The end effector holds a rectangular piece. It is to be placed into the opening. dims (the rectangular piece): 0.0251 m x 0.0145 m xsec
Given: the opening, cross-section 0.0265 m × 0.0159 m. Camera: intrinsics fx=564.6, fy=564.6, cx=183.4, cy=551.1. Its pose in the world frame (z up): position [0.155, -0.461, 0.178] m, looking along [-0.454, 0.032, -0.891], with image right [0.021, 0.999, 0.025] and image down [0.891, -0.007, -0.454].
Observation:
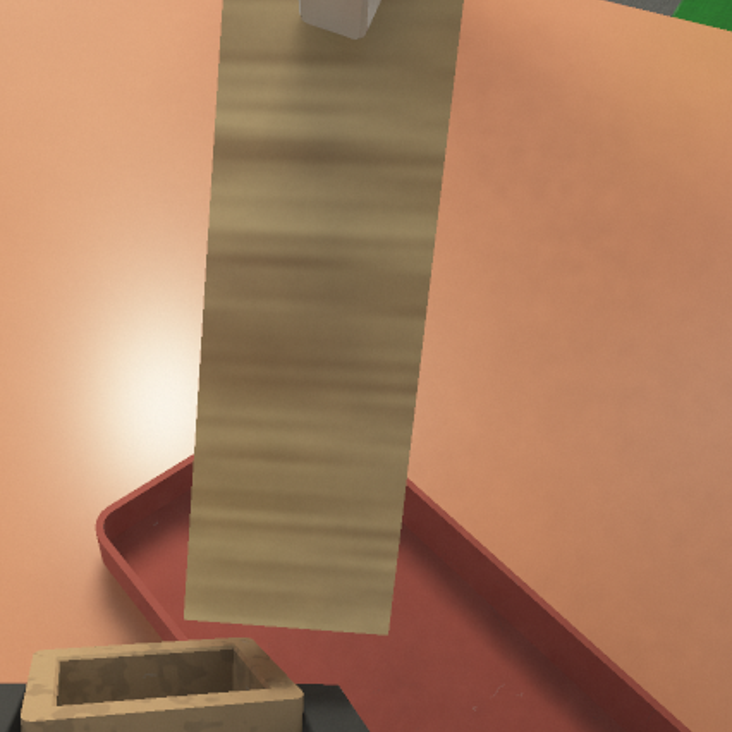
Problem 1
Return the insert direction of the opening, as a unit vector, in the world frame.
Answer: [0.80, 0.00, -0.60]

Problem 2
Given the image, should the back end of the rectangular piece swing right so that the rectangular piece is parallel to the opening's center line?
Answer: no

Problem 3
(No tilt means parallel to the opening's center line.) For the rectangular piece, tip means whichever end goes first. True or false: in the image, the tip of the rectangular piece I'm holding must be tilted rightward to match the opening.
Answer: True

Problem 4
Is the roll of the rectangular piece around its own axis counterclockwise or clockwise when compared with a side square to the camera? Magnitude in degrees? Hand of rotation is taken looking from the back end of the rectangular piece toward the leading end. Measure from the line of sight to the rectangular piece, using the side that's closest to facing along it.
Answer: 7° counterclockwise

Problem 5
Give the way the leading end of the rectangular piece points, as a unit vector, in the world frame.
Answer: [0.81, -0.06, -0.58]

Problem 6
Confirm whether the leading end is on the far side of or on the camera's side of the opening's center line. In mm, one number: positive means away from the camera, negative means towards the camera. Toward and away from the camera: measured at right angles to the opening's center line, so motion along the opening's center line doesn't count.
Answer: 2

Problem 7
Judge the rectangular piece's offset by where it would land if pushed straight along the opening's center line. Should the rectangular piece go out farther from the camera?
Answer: No

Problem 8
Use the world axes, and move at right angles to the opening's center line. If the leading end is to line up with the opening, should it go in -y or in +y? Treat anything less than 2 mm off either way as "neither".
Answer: -y

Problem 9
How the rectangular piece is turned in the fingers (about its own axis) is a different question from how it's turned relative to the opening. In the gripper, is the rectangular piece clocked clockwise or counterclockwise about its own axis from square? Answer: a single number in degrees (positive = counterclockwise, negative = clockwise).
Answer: 10

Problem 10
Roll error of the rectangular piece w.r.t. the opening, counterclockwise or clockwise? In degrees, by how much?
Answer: 15° clockwise

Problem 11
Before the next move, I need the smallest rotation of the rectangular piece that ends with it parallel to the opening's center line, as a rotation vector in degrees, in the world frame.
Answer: [2, 1, 3]

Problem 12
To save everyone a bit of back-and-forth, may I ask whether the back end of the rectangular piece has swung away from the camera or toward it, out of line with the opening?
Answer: Away

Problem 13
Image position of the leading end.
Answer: x=278, y=612

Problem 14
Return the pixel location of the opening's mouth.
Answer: x=156, y=671

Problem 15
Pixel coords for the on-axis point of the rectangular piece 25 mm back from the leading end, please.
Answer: x=295, y=425

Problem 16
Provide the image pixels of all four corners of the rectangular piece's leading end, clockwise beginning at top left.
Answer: x=189, y=594, x=359, y=606, x=388, y=635, x=183, y=619

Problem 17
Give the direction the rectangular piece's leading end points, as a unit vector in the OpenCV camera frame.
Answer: [-0.06, 0.99, 0.15]

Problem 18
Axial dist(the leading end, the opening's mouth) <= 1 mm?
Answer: no

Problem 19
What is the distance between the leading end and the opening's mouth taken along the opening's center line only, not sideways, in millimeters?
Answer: 8

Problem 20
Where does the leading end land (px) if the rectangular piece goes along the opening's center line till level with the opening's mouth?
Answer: x=277, y=669

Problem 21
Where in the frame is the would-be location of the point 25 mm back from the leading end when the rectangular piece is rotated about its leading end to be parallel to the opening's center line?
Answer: x=284, y=424
